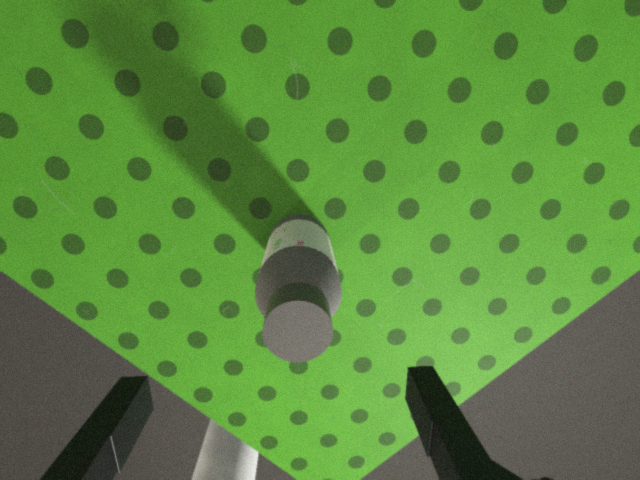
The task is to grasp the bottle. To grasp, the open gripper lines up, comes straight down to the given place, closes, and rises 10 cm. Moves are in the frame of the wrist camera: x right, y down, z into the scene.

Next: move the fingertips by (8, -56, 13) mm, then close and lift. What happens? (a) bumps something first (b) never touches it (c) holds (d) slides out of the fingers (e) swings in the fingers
b
